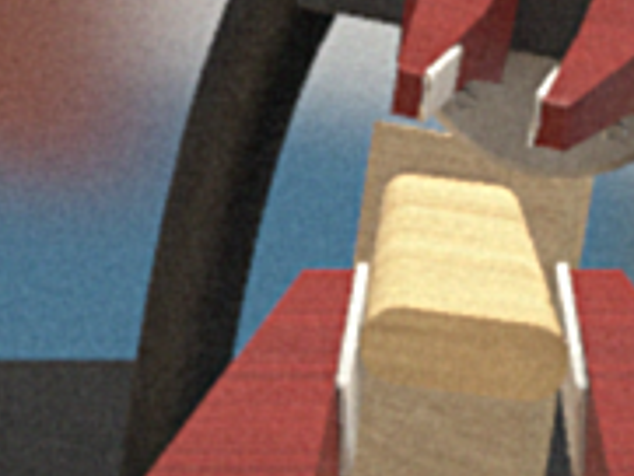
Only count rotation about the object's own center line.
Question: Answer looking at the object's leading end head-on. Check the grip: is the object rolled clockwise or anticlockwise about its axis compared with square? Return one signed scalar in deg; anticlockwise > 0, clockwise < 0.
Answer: +8

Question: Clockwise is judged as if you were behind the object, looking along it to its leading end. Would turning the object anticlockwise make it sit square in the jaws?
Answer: Yes

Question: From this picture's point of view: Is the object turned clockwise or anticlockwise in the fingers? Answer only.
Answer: Clockwise

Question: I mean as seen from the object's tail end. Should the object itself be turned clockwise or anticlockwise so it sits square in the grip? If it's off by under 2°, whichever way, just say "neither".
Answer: Anticlockwise
